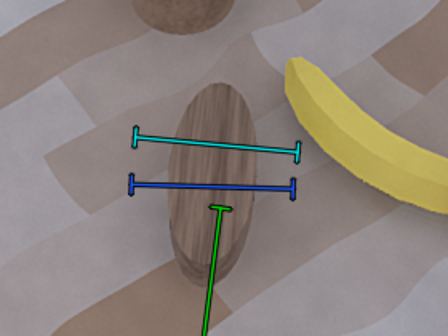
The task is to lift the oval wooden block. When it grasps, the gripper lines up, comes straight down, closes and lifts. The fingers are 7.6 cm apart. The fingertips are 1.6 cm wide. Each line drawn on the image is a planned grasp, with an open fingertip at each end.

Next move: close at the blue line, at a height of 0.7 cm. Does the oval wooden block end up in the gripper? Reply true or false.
true
